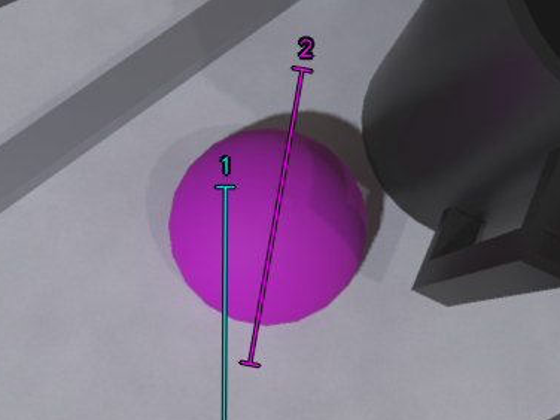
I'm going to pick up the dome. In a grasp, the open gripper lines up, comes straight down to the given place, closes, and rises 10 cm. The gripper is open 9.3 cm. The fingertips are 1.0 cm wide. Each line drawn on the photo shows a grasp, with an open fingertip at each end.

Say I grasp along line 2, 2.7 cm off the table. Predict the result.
It slips out of the fingers as they lift.
